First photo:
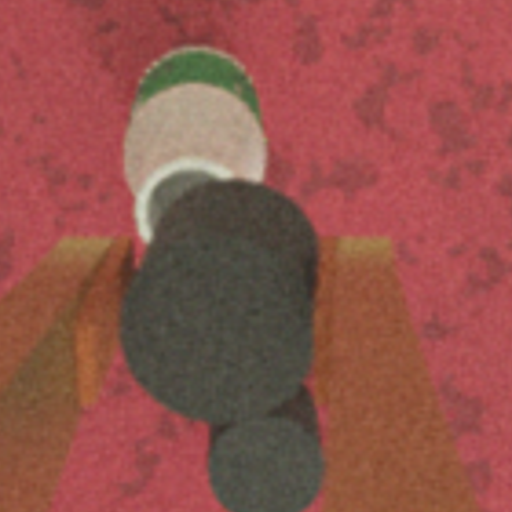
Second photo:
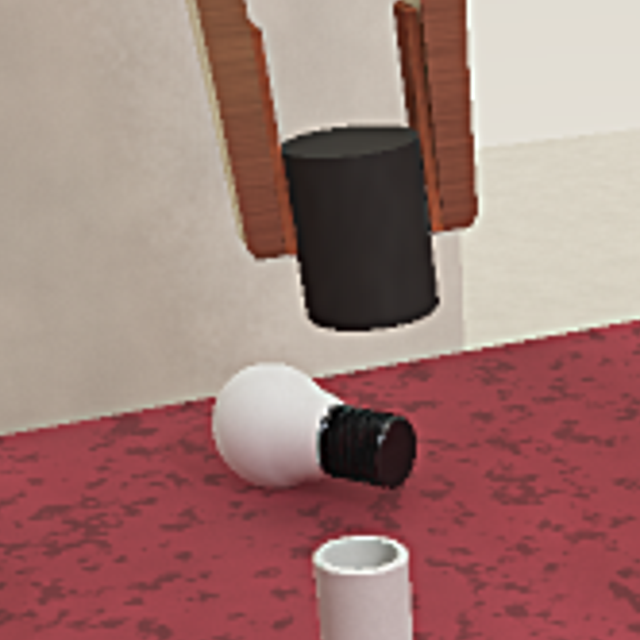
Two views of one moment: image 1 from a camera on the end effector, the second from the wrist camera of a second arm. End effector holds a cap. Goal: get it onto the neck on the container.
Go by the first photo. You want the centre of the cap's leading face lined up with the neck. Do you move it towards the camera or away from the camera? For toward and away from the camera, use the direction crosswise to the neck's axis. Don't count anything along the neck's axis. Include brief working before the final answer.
The first photo: leading end at [235, 261], neck at [191, 212]
The second photo: leading end at [373, 311], neck at [360, 554]
Let g be the gap along the axis, d the offset away from the first photo's camera, and s the offset to the right in the first photo
s ≈ 4.6 mm
In the first photo it looks 4.7 mm out along the axis: 0.27 g + 0.96 d - 0.04 s = 4.7
In the second photo it looks 30.6 mm out along the axis: 0.92 g - 0.38 d + 0.06 s = 30.6
Solving: g = 31.4 mm, d = -3.7 mm
Answer: away
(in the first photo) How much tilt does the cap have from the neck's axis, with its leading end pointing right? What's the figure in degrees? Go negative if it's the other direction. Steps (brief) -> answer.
Leading end at [235, 261]
20 mm back along its center line: [218, 329]
If it were straight, that would be at [237, 331]
The difference has a component of 19.0 px left
At about 11.62 px/mm, that's 19.0 / 11.62 = 1.6 mm
Its rear end leans asin(1.6 / 20) = 5° that way, so its leading end points right
Answer: 5
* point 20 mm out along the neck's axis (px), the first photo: [189, 264]
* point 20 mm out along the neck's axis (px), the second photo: [349, 410]
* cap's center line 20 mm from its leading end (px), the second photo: [349, 144]
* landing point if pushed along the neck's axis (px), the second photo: [388, 540]
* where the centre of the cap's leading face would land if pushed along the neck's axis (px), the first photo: [232, 180]
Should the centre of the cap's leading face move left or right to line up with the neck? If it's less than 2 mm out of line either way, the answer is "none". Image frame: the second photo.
left
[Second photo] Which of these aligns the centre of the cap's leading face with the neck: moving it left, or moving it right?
left
